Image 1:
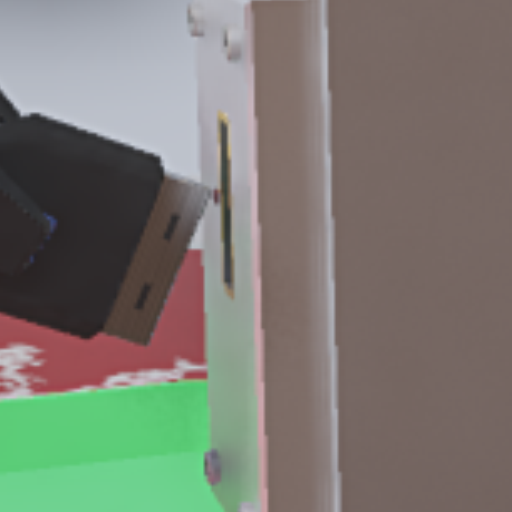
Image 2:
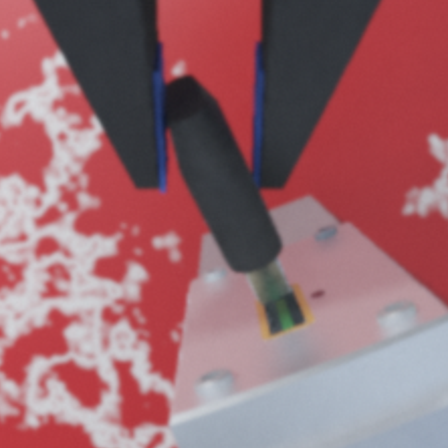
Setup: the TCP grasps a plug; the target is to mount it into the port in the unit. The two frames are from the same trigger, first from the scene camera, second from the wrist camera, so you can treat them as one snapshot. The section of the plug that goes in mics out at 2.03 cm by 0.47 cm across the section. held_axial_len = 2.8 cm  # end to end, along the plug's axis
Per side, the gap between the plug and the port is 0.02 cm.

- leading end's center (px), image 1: (175,265)
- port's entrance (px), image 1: (226,205)
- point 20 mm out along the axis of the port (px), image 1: (55,218)
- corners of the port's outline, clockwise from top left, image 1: (219,117), (227,124), (233,292), (225,283)
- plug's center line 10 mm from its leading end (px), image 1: (97,239)
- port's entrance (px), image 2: (282,309)
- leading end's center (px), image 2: (261,259)
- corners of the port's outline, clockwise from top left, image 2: (261,297), (292,286), (307,322), (270,336)
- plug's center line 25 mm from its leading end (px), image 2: (191,117)
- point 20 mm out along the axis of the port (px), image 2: (231,175)
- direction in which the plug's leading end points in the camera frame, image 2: [0.39, 0.82, 0.42]
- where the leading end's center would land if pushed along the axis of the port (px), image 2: (276,298)
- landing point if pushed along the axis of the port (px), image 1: (228,260)

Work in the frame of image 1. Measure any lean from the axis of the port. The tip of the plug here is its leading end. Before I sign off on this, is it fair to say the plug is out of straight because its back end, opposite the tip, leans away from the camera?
No

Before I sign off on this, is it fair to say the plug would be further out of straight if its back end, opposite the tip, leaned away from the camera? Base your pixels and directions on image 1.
No

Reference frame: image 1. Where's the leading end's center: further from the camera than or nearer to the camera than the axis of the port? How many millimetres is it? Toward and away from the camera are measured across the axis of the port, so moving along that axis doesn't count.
further, 1.2 mm

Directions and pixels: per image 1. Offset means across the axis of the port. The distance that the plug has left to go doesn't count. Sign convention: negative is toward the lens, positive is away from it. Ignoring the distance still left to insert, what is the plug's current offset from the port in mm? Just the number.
1.2

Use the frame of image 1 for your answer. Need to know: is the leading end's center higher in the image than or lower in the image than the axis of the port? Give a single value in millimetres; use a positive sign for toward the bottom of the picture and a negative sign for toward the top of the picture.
6.7

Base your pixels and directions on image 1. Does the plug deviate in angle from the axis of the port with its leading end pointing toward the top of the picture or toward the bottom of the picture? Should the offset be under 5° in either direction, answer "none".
down

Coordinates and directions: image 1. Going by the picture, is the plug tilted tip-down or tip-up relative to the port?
tip-down

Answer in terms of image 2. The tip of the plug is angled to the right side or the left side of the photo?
It is angled to the right side.

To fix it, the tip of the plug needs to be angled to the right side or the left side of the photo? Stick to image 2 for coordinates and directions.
It needs to be angled to the left side.

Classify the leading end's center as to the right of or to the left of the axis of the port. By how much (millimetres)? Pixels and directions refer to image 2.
left, 0.2 mm
